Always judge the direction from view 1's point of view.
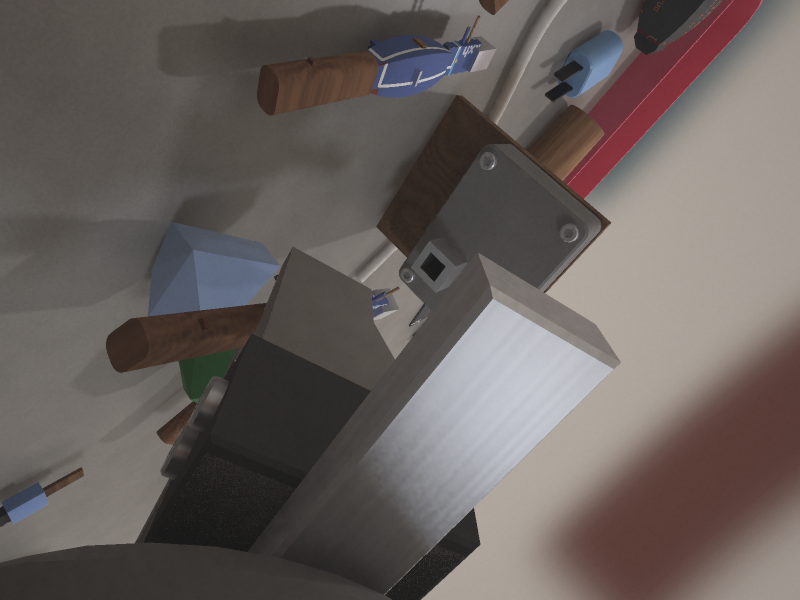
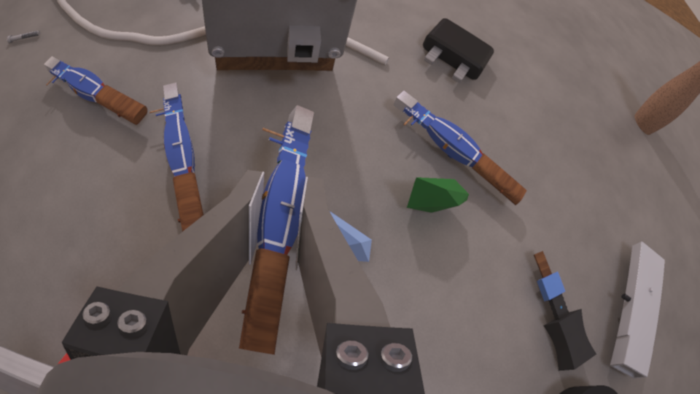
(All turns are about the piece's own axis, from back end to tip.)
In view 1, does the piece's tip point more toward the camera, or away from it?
away

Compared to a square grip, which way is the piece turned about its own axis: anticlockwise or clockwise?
clockwise
